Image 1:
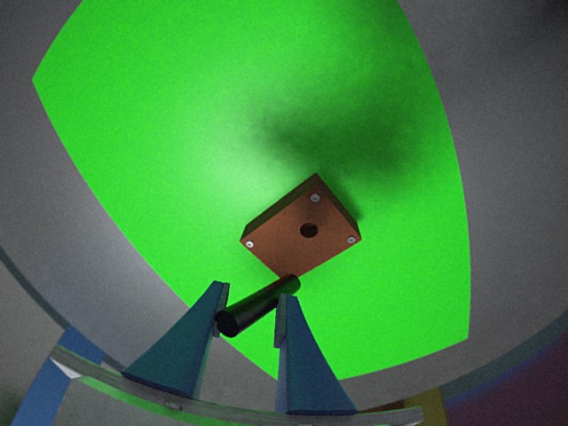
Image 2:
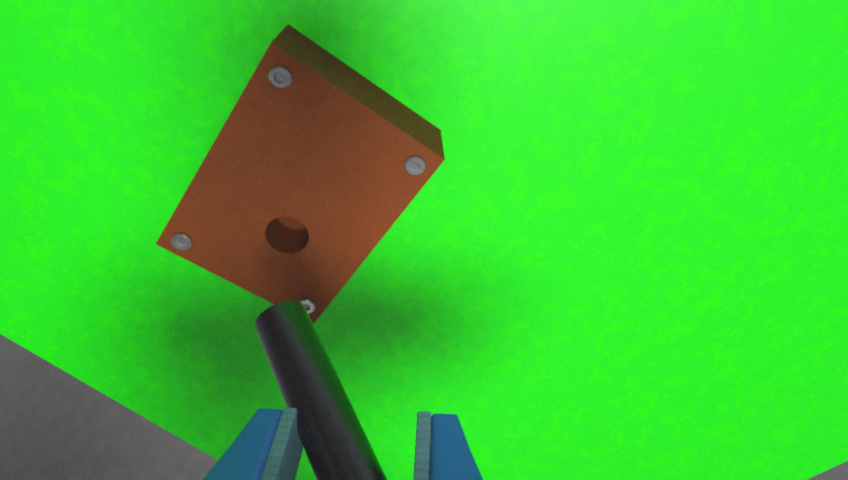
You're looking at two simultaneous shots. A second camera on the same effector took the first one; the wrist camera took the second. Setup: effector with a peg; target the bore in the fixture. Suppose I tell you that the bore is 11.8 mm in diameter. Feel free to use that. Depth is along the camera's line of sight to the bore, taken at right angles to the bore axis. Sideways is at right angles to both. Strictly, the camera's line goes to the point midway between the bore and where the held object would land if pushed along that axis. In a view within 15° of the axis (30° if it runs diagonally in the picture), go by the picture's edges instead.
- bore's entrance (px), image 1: (309, 230)
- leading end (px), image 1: (291, 283)
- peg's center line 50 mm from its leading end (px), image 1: (229, 322)
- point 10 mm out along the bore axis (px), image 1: (308, 239)
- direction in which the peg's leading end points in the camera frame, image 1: [0.45, -0.04, 0.89]
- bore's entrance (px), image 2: (287, 235)
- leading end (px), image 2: (280, 317)
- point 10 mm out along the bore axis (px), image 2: (280, 255)
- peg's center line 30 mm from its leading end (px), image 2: (339, 450)
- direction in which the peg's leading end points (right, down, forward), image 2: [-0.48, -0.69, 0.54]
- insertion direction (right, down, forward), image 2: [-0.03, -0.51, 0.86]
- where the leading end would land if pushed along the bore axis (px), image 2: (311, 215)
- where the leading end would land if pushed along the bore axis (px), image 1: (295, 235)

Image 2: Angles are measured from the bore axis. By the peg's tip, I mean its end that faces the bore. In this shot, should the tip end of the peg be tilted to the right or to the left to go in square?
It should be tilted to the right.

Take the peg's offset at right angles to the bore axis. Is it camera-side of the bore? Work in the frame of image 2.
Yes.

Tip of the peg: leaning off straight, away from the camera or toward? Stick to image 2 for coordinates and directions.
Toward

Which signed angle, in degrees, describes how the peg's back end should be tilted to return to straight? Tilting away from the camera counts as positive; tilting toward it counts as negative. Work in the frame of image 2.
-8°
